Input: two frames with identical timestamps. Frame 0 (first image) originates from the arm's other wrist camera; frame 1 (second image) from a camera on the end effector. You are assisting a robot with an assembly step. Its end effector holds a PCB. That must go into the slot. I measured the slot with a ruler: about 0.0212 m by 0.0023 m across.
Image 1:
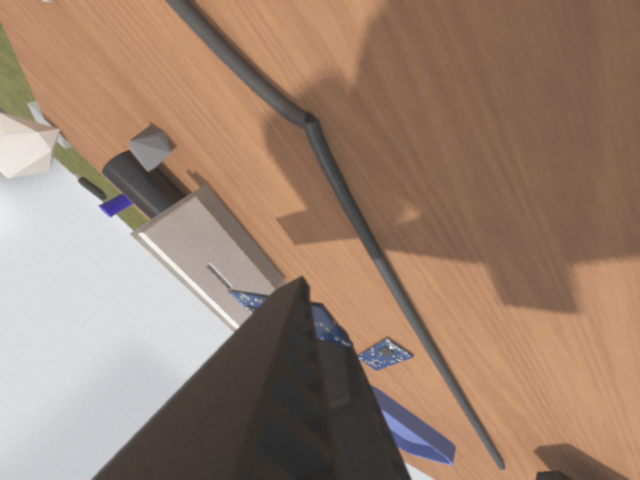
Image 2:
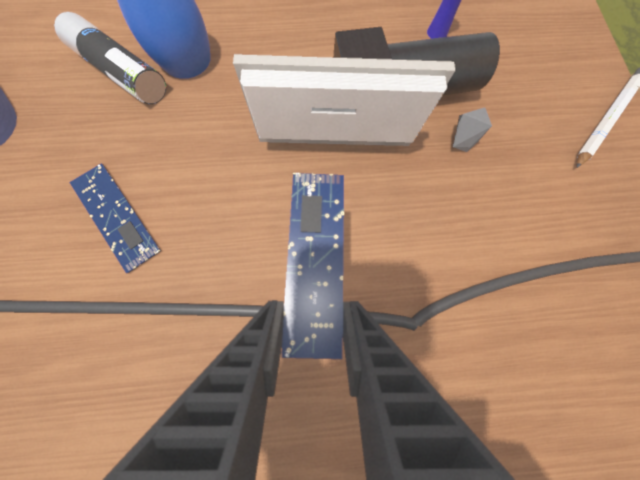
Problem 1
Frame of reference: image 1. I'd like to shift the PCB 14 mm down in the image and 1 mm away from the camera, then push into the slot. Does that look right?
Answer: No. That move goes the wrong way. Move the PCB 14 mm up in the image and 1 mm away from the camera. Then guide it straight in.
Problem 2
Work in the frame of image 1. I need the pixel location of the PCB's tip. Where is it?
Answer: (241,303)
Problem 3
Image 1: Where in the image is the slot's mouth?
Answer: (219,276)
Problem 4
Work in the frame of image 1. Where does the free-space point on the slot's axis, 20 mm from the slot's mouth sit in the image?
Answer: (232,277)
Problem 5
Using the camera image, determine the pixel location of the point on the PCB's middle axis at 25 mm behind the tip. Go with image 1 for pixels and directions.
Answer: (266,309)
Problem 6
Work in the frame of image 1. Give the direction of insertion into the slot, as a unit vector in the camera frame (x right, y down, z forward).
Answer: [-0.67, 0.10, 0.74]
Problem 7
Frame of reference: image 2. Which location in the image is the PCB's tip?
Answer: (318,174)
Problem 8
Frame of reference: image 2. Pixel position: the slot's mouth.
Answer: (333,110)
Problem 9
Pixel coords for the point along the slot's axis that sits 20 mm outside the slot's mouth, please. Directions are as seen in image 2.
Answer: (333,146)
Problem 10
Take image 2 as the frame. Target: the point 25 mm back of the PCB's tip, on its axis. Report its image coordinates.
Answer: (316,234)
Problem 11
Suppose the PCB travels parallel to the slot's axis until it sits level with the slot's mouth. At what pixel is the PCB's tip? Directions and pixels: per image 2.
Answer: (319,90)
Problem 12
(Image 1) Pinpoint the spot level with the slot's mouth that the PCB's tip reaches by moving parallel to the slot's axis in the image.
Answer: (213,298)
